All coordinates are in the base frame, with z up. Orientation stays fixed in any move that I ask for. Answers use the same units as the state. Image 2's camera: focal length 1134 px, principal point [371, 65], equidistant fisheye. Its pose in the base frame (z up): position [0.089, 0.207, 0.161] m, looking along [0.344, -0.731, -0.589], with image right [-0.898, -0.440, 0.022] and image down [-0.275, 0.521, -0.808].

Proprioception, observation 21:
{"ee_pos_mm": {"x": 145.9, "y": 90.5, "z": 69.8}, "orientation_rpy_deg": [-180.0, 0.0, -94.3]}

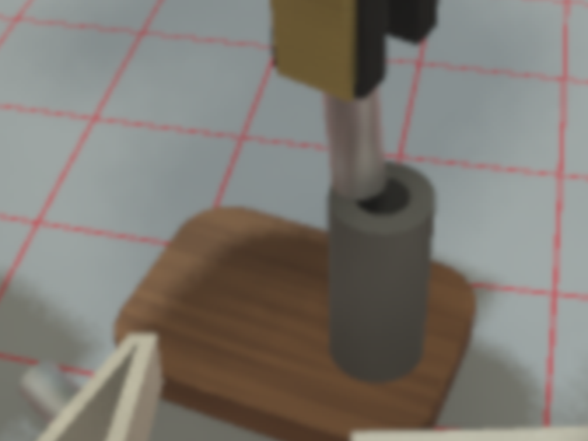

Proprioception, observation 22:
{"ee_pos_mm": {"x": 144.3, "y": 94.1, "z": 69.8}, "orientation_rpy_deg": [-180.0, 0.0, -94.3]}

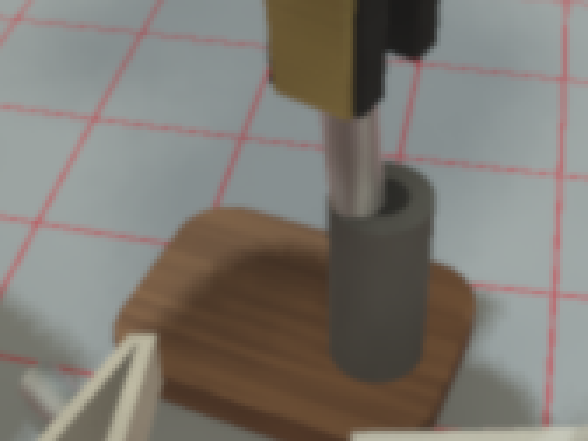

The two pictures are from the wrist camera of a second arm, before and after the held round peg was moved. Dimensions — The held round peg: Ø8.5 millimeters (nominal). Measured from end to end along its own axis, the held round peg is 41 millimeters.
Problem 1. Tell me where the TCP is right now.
{"x": 144.3, "y": 94.1, "z": 69.8}
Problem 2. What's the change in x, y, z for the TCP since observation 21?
{"x": -1.6, "y": 3.6, "z": 0.0}
